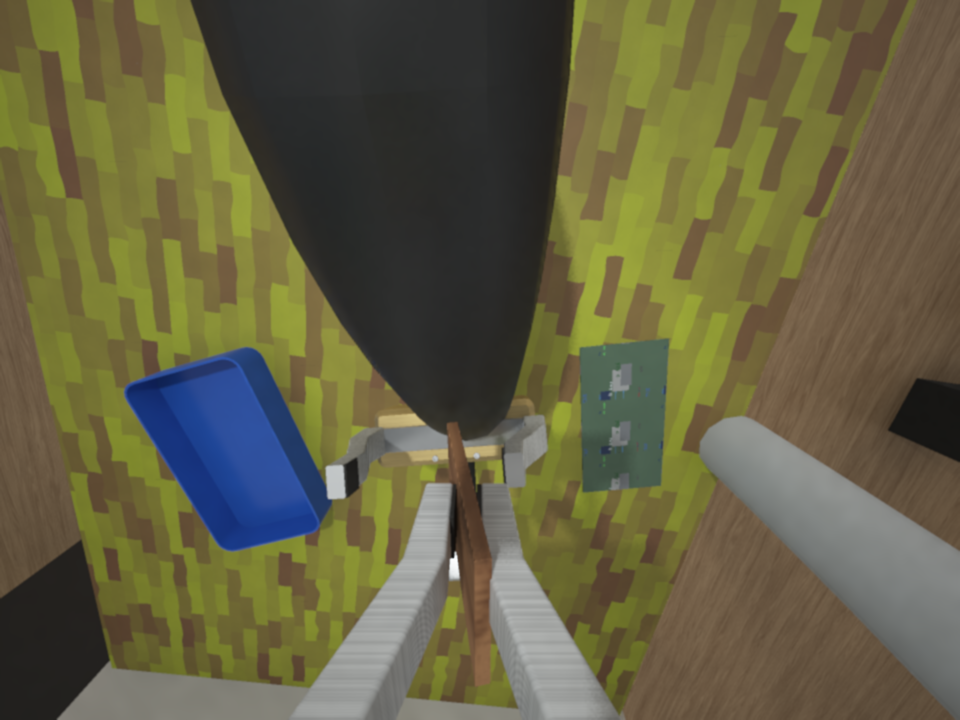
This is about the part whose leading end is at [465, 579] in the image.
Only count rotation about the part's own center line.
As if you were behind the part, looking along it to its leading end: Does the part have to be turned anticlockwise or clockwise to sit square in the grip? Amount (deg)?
Clockwise, 11 degrees
